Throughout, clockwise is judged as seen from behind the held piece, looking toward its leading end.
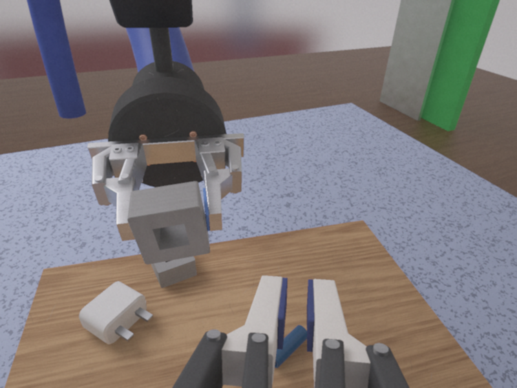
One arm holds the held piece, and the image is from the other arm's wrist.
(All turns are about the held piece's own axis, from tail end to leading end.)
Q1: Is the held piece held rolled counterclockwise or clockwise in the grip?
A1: Clockwise
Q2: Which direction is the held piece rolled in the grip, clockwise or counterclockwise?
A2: Clockwise
